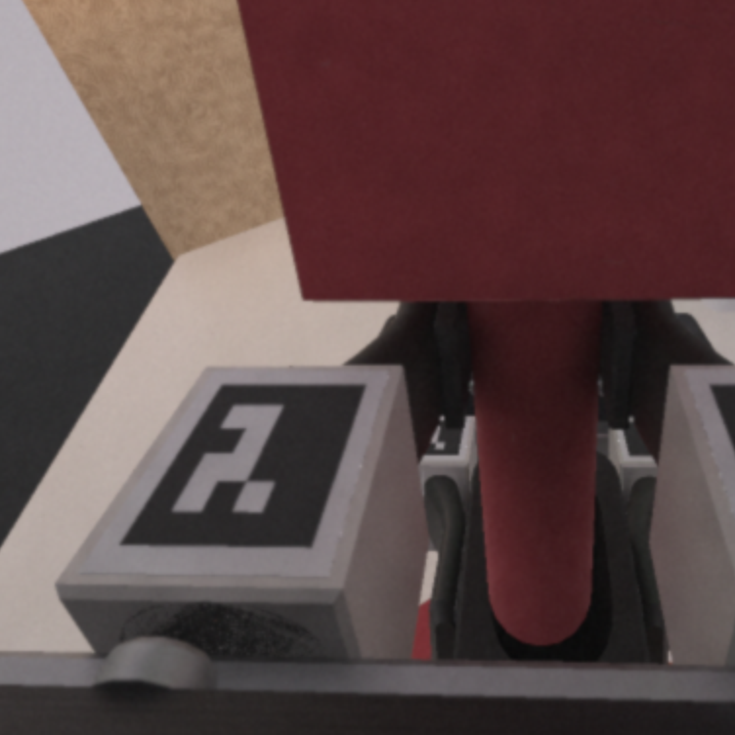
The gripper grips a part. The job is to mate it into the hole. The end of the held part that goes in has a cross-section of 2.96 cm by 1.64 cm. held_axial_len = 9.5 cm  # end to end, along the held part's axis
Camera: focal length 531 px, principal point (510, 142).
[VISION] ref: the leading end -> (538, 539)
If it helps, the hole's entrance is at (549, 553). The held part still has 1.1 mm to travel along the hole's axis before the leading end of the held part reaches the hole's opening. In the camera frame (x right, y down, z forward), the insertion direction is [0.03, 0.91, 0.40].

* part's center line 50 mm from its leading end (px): (534, 302)
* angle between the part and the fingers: 91.9°
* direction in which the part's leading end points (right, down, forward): [0.03, 0.93, 0.37]
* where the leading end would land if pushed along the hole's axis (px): (538, 543)
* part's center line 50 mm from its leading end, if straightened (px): (534, 310)
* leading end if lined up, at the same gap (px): (549, 550)

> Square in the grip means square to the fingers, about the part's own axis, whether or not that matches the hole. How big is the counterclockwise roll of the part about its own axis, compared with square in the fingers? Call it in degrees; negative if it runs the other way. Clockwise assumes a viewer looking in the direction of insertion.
0.0

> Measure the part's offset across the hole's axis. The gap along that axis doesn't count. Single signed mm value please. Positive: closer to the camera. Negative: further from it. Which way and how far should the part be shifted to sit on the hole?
2

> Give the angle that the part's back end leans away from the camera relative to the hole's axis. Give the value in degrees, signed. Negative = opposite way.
1.9

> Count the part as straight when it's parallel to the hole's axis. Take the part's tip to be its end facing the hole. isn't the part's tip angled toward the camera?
yes

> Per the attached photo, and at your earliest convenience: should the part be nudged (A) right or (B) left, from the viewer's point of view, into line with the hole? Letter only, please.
A
